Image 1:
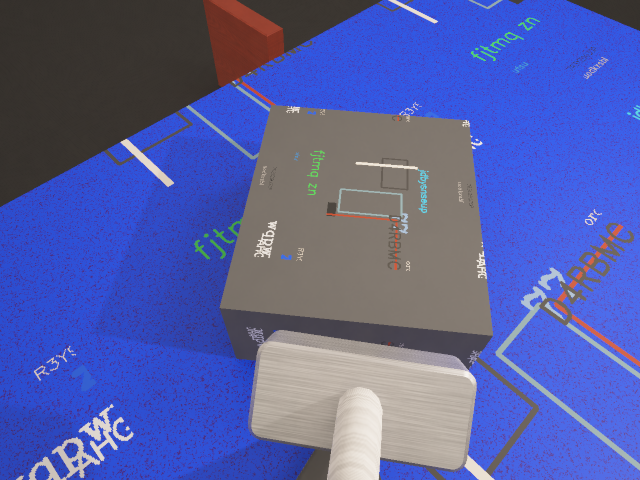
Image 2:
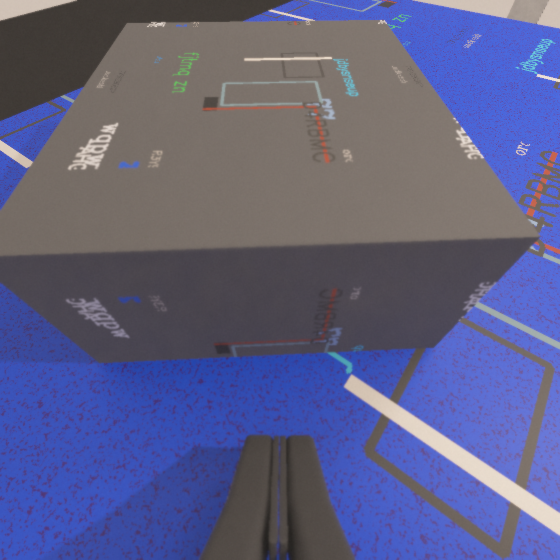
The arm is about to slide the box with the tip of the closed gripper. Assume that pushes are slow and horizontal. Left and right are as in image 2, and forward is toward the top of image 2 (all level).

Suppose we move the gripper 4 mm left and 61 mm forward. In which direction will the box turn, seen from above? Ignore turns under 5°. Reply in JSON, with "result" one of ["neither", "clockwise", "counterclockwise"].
{"result": "neither"}

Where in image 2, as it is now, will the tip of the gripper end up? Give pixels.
(269, 299)

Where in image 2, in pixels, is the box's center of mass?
(262, 166)

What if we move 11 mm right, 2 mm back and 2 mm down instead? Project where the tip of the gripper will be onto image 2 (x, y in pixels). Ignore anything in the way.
(313, 466)

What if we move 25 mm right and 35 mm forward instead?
(343, 356)

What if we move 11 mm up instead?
(280, 452)
